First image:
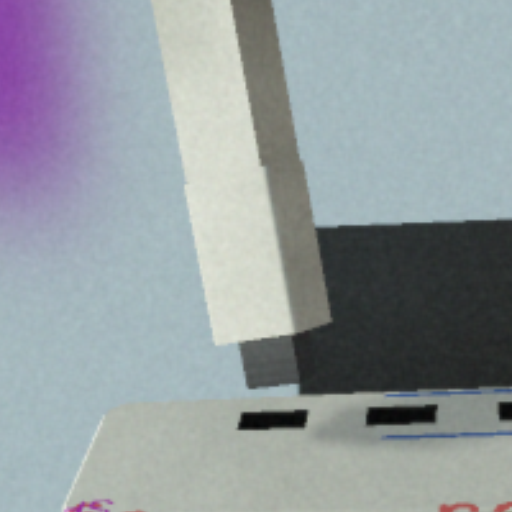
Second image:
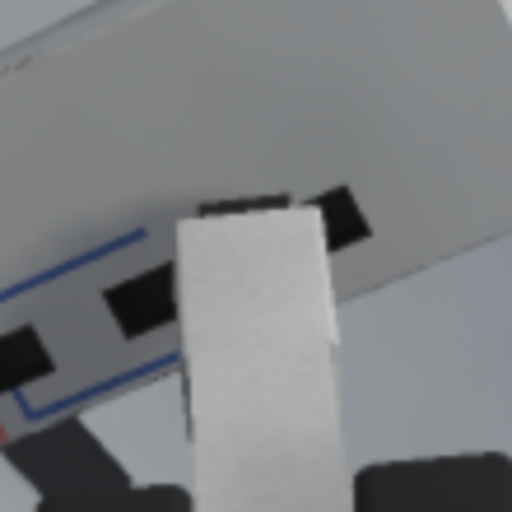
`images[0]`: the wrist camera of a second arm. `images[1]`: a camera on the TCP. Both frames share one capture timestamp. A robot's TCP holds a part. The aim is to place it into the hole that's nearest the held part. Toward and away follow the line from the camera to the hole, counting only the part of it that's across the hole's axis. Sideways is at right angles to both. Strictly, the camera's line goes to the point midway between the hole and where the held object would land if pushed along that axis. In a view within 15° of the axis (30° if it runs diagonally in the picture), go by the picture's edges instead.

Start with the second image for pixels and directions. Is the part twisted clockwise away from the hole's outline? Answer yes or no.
Yes
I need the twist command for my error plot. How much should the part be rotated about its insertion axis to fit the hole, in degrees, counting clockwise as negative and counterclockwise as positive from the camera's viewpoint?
24°
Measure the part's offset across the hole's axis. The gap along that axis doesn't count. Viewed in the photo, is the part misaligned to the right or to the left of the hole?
Left
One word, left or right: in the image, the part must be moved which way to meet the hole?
right
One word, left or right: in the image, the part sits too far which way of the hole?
left
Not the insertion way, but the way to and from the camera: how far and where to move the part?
0.7 mm farther from the camera
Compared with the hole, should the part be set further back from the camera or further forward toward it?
Further back
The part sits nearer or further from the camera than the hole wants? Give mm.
Nearer, 0.7 mm.
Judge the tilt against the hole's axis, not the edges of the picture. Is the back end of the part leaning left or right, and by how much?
Right, 19°
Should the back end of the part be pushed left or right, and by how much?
Left, 19°
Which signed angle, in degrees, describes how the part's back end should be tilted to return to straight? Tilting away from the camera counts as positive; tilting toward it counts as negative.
-3°
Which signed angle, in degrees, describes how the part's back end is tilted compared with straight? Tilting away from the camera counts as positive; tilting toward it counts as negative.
+3°
